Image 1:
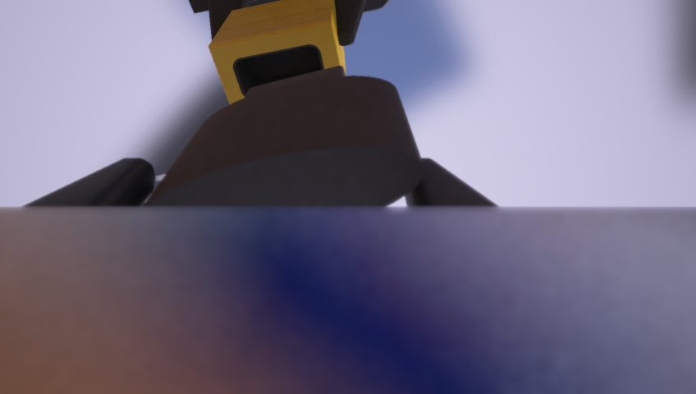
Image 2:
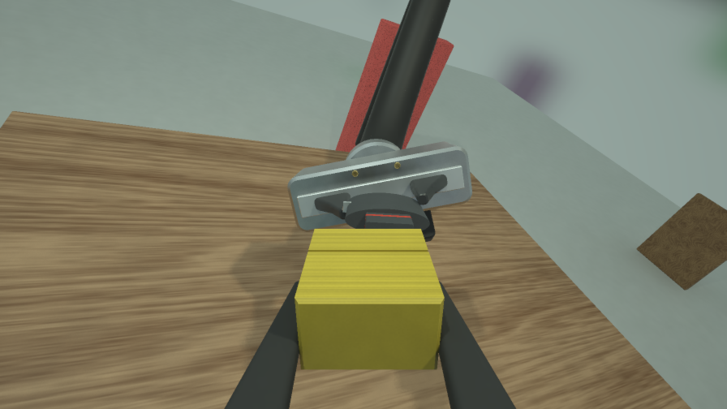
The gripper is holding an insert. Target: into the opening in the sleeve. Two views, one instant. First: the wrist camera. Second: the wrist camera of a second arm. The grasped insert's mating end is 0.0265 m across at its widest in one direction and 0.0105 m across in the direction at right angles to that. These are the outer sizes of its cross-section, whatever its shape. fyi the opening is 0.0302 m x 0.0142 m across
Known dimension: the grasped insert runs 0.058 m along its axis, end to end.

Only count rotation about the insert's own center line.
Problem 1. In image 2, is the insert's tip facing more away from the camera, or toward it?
Toward
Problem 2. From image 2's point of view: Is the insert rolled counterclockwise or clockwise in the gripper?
Clockwise
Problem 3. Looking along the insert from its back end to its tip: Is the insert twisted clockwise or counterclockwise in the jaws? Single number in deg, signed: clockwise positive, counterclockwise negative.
-14
